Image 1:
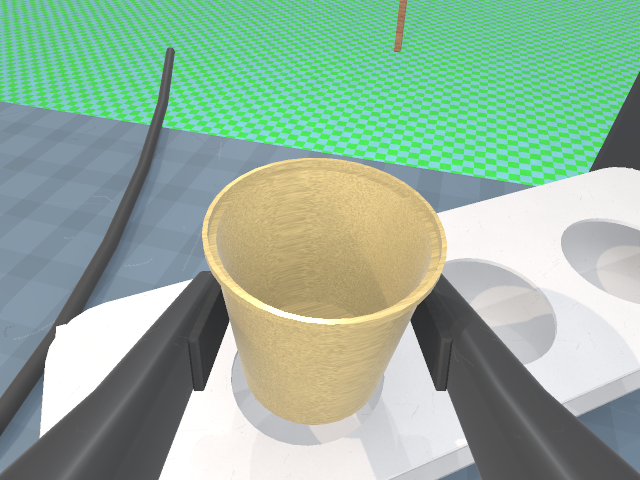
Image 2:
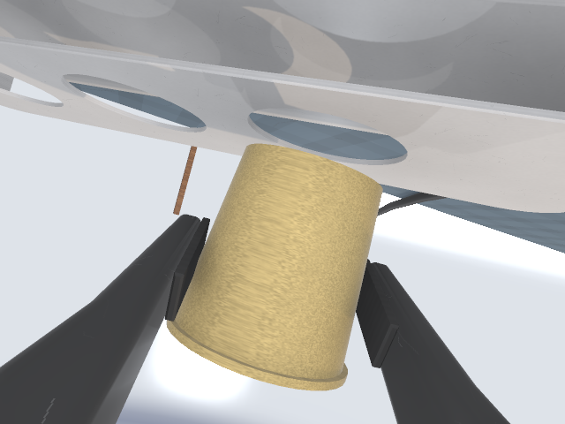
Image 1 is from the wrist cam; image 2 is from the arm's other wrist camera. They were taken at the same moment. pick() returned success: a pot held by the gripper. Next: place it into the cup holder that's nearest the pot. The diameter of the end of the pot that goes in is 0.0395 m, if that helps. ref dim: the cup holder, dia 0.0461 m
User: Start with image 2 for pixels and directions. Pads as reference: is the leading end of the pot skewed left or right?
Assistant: Right

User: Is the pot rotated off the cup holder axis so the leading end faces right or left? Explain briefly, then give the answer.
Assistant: Leading end at (313, 171)
30 mm back along its center line: (279, 274)
If it were straight, that would be at (286, 276)
The difference has a component of 7.1 px left
At about 3.65 px/mm, that's 7.1 / 3.65 = 1.9 mm
Its rear end leans asin(1.9 / 30) = 4° that way, so its leading end points right
Final answer: Right

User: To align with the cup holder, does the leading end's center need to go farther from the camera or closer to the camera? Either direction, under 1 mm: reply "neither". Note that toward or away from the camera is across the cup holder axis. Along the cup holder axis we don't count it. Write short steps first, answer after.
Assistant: Image 2: leading end at (313, 171), cup holder at (325, 140)
Image 1: leading end at (312, 356), cup holder at (307, 367)
Let g be the gap along the axis, d the offset away from image 2's camera, and s the offset to the right in image 2
s ≈ -1.3 mm
In image 2 it looks 8.8 mm out along the axis: 0.97 g + 0.26 d = 8.8
In image 1 it looks 3.1 mm out along the axis: 0.51 g + 0.86 d - 0.08 s = 3.1
Solving: g = 9.7 mm, d = -2.3 mm
Final answer: Farther

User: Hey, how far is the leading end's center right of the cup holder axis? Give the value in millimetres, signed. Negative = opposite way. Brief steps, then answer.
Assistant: Leading end at (313, 171), cup holder at (325, 140)
Gap along the axis ≈ 9.8 mm
Pushed straight in, it lands at (321, 137)
Its miss has a component of 4.5 px left
Scale that way ≈ 3.53 px/mm
Offset = 4.5 / 3.53 = 1.3 mm
Final answer: -1.3
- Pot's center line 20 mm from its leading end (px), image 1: (317, 313)
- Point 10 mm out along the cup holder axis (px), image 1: (307, 349)
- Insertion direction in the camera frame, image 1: [0.00, 0.73, 0.69]
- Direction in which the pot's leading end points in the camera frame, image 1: [-0.07, 0.72, 0.69]
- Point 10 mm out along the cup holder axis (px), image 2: (316, 174)
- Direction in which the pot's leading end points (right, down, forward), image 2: [0.31, -0.95, 0.06]
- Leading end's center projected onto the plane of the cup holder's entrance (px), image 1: (313, 373)
